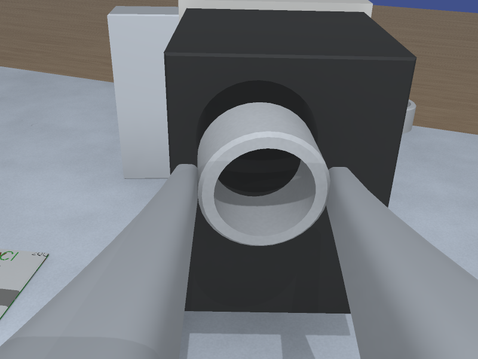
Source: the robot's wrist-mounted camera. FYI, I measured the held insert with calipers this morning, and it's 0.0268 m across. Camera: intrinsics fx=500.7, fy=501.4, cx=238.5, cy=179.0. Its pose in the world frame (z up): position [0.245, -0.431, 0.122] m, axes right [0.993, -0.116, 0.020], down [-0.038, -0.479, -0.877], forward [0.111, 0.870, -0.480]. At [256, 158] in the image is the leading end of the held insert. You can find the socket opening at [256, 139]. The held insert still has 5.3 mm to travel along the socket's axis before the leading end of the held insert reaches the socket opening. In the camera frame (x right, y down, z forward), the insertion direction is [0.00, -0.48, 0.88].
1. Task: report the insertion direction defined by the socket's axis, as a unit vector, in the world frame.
[0.12, 0.99, 0.00]
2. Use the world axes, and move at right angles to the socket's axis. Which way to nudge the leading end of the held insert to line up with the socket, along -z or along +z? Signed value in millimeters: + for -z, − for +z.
-2.2
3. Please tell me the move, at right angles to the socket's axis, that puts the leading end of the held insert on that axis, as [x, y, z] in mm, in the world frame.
[0.1, 0.0, 2.2]
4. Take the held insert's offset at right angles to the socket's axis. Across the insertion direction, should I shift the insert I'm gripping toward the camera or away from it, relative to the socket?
I should shift it toward the camera.
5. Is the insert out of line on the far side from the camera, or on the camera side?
On the far side from the camera, 2.2 mm.
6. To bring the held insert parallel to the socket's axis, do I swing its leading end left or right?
Right
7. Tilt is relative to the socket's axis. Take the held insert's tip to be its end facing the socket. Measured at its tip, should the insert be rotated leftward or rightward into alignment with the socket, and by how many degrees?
Rightward, 4.3°
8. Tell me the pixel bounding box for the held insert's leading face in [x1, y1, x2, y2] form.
[197, 102, 314, 207]
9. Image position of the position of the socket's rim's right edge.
[317, 135]
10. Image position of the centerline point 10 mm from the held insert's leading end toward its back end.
[261, 180]
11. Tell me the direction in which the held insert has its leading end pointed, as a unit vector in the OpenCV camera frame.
[-0.08, -0.50, 0.86]
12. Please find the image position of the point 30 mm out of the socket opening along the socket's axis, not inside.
[261, 207]
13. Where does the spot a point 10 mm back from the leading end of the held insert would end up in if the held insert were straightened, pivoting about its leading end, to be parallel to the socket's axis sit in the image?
[258, 179]
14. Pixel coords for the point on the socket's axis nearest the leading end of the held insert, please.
[257, 149]
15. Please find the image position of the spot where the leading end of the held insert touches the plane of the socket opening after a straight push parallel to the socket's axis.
[255, 148]
